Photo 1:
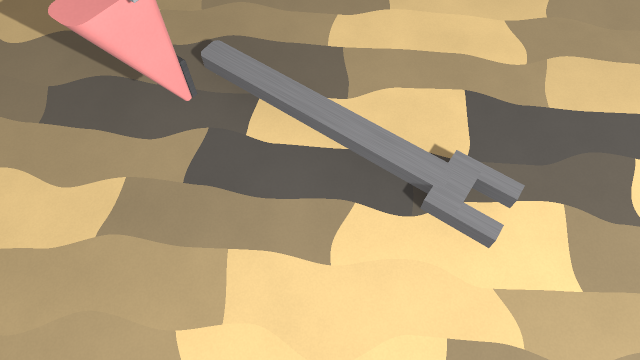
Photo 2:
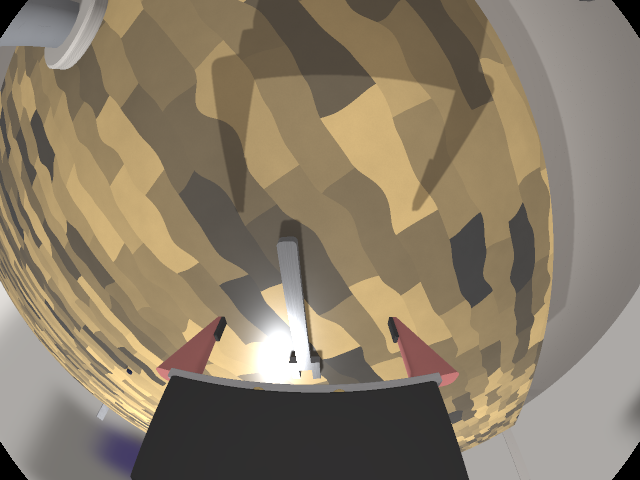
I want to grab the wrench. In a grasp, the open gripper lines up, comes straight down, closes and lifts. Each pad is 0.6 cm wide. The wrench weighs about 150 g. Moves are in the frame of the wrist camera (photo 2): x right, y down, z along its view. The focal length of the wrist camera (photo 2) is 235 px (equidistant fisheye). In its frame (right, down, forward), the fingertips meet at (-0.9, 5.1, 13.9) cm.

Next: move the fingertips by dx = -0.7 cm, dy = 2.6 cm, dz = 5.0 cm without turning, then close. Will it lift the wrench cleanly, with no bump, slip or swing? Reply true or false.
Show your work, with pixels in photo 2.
Open fingertips: (242, 328) and (362, 329)
Their height above the table: 0.4 cm
Way in: clear.
The fingers overlap it by 0.4 cm from their tips.
Width at the pads: 1.2 cm
Once gripped, the pads press on it head-on.
Weight: about 150 g
Center of mass: (299, 331), 0.1 cm horizontally from the middle of where it's gripped
The pads can hold that.
Answer: true
